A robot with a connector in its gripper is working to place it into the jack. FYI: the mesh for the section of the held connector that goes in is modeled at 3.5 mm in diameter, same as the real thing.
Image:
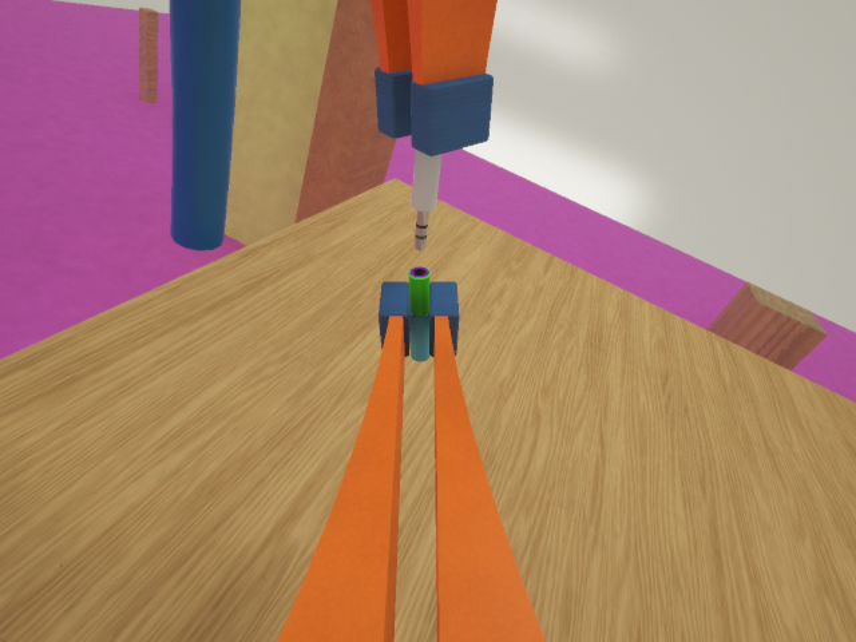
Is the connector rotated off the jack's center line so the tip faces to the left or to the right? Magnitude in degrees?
left, 5°
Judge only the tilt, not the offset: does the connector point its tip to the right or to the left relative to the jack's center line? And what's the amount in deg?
left, 5°
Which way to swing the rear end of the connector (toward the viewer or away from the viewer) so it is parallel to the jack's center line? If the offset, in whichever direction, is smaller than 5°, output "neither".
neither
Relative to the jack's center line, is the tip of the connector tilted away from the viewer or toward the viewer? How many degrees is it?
0°
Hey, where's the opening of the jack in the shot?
(419, 272)
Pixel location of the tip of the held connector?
(419, 248)
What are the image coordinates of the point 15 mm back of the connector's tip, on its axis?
(423, 203)
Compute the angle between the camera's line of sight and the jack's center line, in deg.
57°
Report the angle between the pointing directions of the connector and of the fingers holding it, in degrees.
5°
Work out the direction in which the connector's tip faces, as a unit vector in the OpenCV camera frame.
[-0.09, 0.78, 0.62]
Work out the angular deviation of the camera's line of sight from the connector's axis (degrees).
60°
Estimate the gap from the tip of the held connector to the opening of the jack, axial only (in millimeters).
8.5 mm
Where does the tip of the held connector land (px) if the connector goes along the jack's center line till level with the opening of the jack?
(420, 272)
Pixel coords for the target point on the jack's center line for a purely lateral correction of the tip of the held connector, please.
(419, 248)
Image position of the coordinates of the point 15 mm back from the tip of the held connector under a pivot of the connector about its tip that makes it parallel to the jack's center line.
(419, 202)
